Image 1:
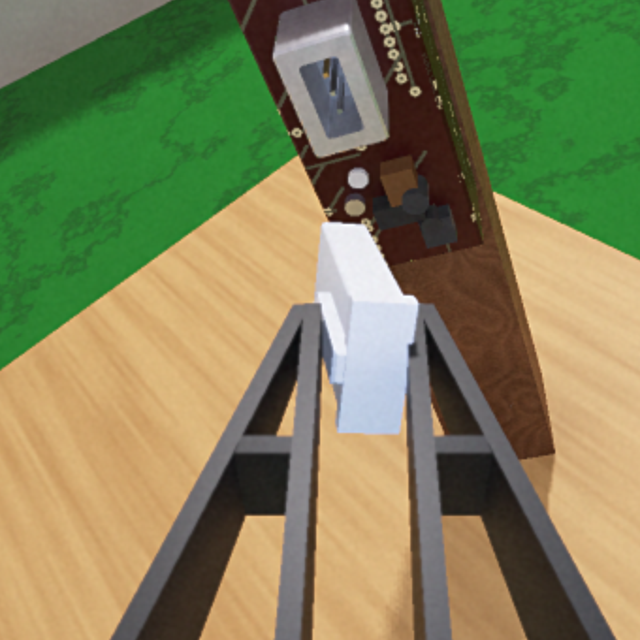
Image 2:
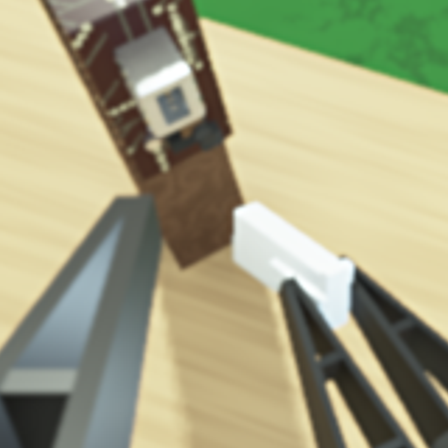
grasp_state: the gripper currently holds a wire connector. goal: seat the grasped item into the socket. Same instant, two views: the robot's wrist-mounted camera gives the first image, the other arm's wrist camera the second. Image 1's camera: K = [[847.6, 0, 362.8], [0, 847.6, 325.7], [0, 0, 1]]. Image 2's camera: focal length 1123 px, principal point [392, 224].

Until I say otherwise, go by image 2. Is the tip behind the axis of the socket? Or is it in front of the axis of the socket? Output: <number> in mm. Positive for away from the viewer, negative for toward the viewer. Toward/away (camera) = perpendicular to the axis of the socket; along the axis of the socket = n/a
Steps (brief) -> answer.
Image 2: tip at [244, 231], socket at [173, 105]
Image 1: tip at [339, 270], socket at [332, 99]
Let g be the gap along the axis, d the offset away from image 2's camera, and s the offset to the right in image 2
s ≈ -0.6 mm
In image 2 it looks 28.2 mm out along the axis: 0.85 g + 0.53 d = 28.2
In image 1 it looks 2.4 mm across the axis (right is positive): 0.48 d + 0.88 s = 2.4
Solving: g = 29.4 mm, d = 6.1 mm
=> 6.1
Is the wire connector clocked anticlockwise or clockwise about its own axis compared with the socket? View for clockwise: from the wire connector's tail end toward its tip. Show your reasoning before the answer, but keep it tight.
Across its tip, its midline runs from [233, 235] to [255, 227]
Matched to the socket, that would run from [234, 240] to [254, 222]
So it's rolled about 26° clockwise
=> clockwise
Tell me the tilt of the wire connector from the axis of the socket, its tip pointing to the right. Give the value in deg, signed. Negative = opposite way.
-18
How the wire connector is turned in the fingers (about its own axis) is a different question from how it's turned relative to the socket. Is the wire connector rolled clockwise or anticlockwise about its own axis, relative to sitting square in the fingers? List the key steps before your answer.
Across its tip, its midline runs from [233, 235] to [255, 227]
Square in the fingers, that would run from [233, 237] to [255, 225]
So it's rolled about 7° clockwise
=> clockwise
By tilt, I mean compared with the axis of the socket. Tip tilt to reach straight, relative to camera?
17° toward the camera.
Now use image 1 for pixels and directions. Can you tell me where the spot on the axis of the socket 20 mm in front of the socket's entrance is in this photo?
[325, 184]
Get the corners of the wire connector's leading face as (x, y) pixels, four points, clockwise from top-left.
[321, 221], [366, 224], [355, 316], [312, 314]
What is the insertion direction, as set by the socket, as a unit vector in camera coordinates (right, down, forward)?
[0.02, -0.72, 0.70]
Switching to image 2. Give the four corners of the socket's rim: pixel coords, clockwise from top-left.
[154, 96], [180, 83], [191, 114], [167, 127]
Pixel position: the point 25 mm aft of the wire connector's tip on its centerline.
[327, 292]
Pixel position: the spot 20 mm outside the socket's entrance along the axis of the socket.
[218, 180]
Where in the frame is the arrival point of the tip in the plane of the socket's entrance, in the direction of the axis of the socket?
[179, 121]
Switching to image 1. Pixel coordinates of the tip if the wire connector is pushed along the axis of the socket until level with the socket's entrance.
[346, 135]
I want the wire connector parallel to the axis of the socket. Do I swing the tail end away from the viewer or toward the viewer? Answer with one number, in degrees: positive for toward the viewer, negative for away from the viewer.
-23
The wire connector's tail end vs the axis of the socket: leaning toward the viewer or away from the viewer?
toward
